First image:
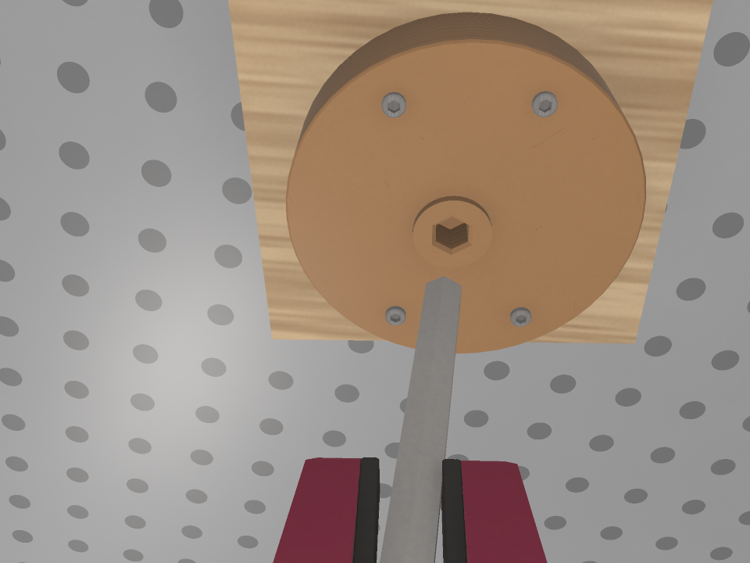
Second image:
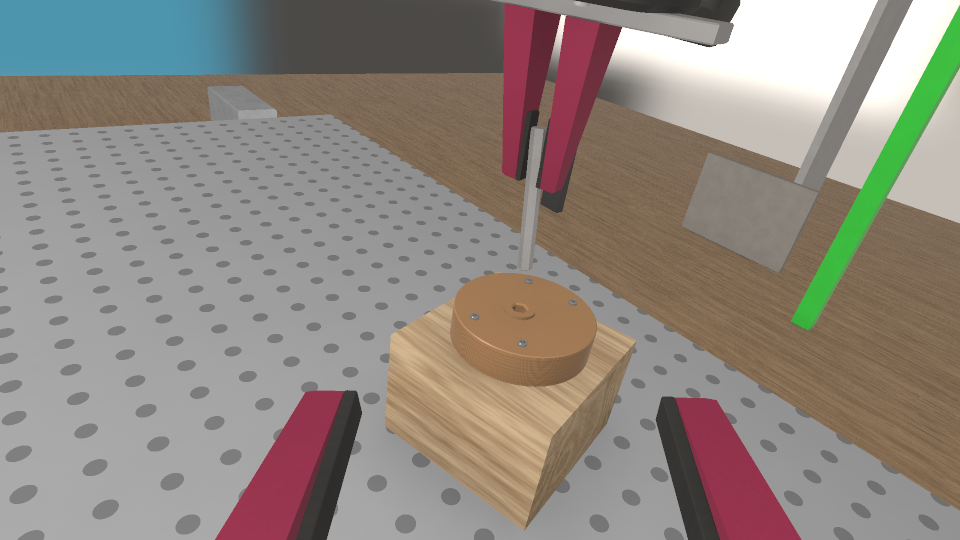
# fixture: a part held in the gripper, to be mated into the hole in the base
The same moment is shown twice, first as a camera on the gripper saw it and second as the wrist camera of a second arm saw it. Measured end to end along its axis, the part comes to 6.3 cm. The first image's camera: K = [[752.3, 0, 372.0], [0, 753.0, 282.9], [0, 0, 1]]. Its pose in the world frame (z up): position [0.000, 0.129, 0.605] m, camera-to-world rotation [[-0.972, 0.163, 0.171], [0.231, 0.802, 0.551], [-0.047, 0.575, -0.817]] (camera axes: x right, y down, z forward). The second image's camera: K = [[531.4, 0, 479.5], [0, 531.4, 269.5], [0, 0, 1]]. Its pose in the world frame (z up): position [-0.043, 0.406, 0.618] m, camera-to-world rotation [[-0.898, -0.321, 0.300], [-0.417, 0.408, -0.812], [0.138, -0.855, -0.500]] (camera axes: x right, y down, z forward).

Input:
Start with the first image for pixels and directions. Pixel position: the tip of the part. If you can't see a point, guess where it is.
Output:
(443, 291)
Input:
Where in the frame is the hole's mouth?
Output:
(452, 235)
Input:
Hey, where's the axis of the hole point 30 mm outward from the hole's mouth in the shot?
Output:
(459, 334)
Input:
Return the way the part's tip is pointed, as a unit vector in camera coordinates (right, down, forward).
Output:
[0.15, -0.57, 0.81]
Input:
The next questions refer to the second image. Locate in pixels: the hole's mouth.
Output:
(519, 307)
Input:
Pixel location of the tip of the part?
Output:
(524, 268)
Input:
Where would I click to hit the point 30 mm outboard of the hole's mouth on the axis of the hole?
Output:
(531, 251)
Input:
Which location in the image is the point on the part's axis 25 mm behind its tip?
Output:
(530, 216)
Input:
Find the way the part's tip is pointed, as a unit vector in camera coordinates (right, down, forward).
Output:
[-0.06, 0.89, 0.45]
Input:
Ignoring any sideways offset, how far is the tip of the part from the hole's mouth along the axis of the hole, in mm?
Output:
20 mm
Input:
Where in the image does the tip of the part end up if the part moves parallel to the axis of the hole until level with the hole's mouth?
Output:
(517, 304)
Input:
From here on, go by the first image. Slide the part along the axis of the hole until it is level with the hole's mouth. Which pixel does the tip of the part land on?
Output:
(440, 229)
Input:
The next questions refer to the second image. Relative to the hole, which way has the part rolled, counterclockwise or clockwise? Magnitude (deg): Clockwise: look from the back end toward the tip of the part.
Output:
0 degrees
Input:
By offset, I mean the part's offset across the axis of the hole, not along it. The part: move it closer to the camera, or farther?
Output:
Closer
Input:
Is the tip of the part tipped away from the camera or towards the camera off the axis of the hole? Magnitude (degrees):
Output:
Towards, 3 degrees
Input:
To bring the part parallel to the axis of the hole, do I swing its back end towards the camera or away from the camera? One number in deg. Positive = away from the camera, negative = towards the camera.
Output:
-3
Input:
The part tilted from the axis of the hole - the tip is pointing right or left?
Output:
Right
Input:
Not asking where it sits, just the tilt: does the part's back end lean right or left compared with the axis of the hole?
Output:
Left
